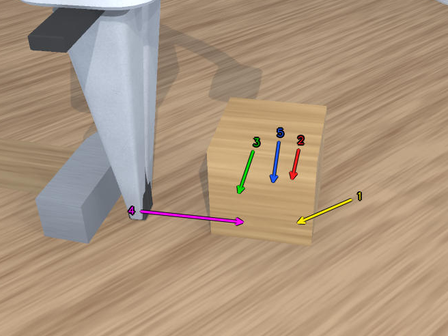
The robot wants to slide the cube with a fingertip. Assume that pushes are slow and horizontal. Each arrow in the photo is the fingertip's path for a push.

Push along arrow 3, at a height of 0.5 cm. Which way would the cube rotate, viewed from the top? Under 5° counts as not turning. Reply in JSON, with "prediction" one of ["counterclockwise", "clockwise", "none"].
{"prediction": "counterclockwise"}

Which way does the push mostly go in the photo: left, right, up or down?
down

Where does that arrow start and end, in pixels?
From (253, 151) to (239, 192)
